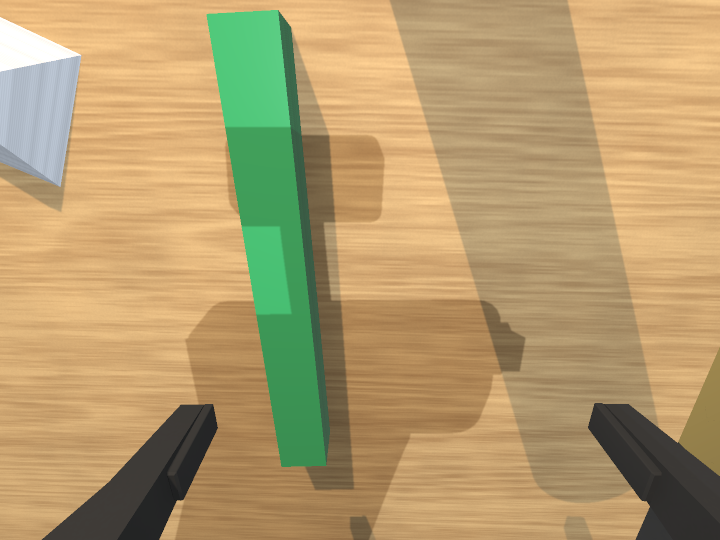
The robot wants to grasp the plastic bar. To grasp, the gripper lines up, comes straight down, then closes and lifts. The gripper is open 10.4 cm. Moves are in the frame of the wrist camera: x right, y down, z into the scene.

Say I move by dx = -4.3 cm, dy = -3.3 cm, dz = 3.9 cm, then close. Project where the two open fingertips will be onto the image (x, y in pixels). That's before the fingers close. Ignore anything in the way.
(142, 291) and (412, 289)

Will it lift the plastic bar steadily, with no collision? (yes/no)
no
